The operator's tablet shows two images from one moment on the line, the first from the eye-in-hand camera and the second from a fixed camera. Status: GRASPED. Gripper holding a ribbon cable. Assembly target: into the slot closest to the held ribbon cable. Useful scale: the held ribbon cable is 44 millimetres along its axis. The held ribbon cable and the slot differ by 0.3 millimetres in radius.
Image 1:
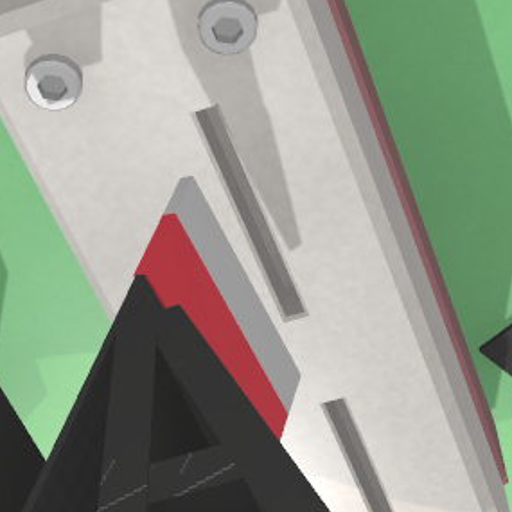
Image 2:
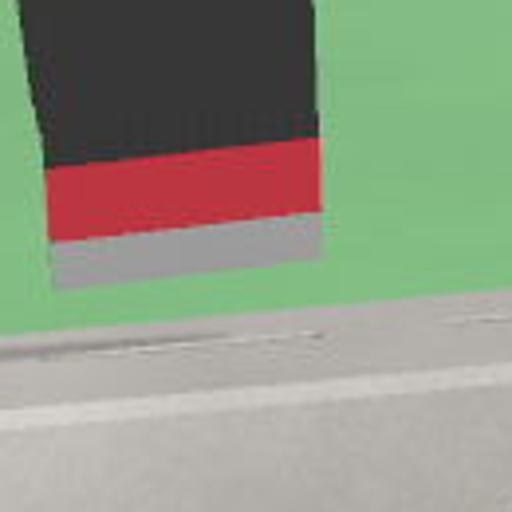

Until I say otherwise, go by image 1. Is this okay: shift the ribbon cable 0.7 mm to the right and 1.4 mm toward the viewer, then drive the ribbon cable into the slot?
Not yet. Tilt the ribbon cable's rear end 16° to the right and 6° toward the viewer, pivoting on its tip. Roll it 4° clockwise, as seen from its rear end. Then make that move, and push it straight in.
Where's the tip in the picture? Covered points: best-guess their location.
(243, 281)
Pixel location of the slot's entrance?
(252, 219)
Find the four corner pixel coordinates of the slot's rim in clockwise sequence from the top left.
(194, 114), (215, 107), (305, 314), (285, 319)
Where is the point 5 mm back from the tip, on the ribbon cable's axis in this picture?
(224, 329)
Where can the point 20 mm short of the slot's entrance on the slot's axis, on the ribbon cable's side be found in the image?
(256, 404)
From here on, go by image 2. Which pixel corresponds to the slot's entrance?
(178, 346)
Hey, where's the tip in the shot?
(187, 272)
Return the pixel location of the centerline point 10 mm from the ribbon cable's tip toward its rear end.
(181, 151)
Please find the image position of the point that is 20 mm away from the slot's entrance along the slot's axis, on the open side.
(157, 78)
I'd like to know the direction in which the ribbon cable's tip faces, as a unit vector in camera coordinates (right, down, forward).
[0.05, 0.88, 0.47]
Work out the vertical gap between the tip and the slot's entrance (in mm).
5.8 mm
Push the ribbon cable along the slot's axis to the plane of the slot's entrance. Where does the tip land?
(194, 349)
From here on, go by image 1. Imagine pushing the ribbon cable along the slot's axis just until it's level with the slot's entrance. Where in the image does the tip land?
(243, 233)
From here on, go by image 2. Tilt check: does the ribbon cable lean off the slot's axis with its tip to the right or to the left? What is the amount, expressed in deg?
Left, 1°
